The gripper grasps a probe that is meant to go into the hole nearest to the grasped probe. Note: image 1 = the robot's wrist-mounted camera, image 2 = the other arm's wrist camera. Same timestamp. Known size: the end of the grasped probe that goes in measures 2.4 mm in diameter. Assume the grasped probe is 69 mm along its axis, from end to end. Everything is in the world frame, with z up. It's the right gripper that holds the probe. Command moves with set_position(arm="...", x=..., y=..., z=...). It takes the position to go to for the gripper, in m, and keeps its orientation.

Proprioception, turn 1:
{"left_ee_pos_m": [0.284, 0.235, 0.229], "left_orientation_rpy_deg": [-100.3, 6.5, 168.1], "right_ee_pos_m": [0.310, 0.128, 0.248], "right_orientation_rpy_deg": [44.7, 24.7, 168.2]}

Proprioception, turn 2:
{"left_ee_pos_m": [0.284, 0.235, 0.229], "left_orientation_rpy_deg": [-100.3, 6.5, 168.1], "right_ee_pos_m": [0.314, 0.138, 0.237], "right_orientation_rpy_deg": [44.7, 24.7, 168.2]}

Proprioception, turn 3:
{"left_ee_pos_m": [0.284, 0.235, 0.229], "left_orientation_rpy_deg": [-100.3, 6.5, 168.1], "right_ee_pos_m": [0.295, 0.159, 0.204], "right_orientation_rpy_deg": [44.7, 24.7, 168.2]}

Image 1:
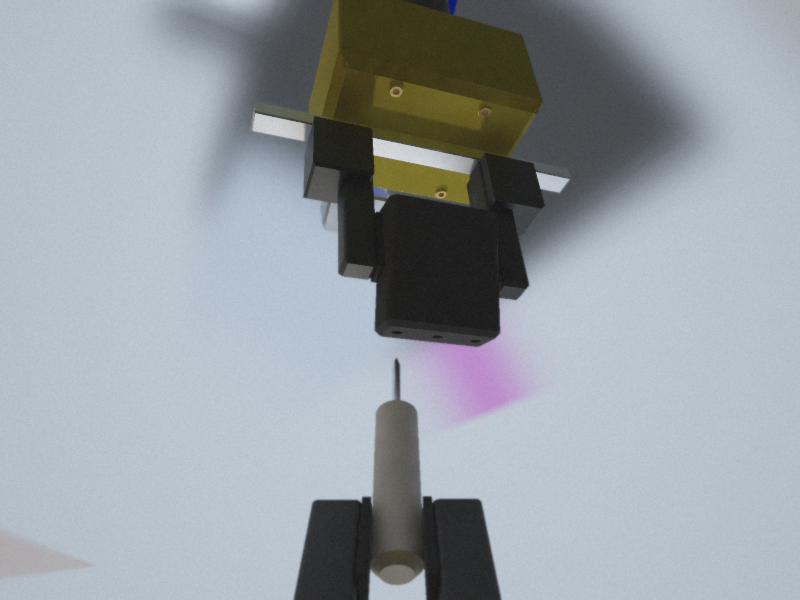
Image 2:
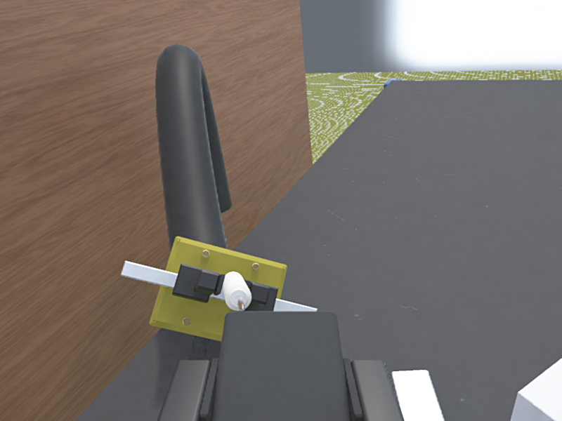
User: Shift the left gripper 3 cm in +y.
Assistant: set_position(arm="left", x=0.284, y=0.265, z=0.229)

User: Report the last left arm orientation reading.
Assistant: [-100.3, 6.5, 168.1]
